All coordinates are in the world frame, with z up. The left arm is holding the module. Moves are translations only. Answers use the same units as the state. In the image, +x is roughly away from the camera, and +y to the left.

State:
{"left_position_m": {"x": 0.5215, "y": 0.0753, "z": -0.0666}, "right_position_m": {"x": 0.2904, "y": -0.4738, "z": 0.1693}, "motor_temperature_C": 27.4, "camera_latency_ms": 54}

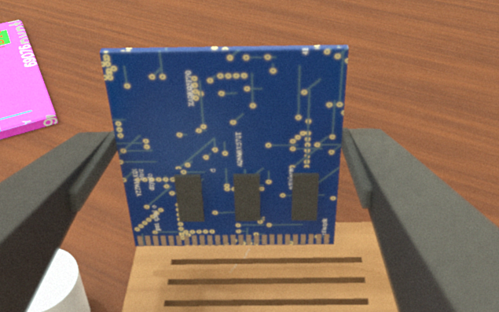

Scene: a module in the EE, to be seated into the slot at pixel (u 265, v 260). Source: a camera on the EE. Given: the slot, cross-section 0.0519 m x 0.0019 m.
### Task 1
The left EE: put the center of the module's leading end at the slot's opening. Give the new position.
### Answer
{"x": 0.5236, "y": 0.0674, "z": -0.0759}
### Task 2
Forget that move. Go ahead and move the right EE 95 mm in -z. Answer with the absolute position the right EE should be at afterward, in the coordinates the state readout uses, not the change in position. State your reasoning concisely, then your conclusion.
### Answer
Now at {"x": 0.2904, "y": -0.4738, "z": 0.1693}
Move by {"x": 0.0000, "y": 0.0000, "z": -0.0950}
x: 0.2904 + 0.0000 = 0.2904
y: -0.4738 + 0.0000 = -0.4738
z: 0.1693 - 0.0950 = 0.0743
So: {"x": 0.2904, "y": -0.4738, "z": 0.0743}
